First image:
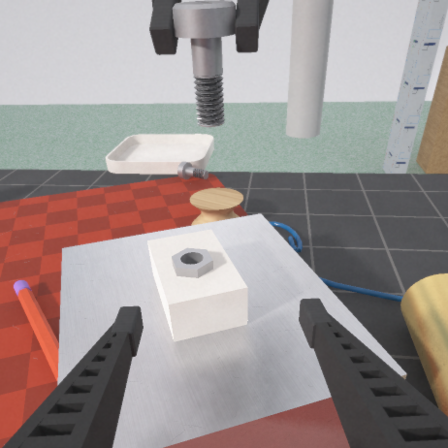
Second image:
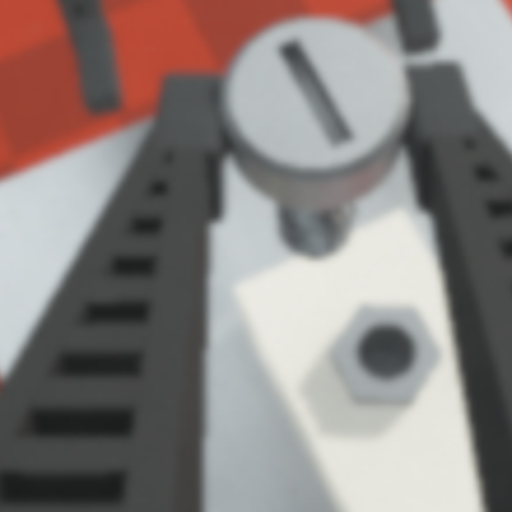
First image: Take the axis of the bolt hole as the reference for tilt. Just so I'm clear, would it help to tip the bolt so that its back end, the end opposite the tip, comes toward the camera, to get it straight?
No

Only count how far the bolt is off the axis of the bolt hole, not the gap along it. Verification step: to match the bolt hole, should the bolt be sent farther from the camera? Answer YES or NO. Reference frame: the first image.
YES

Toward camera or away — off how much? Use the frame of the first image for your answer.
4 mm toward the camera.

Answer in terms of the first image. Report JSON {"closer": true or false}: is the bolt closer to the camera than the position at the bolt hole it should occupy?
{"closer": true}

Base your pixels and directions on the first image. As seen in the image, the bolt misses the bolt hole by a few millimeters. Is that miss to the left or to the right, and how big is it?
To the right, 11 mm
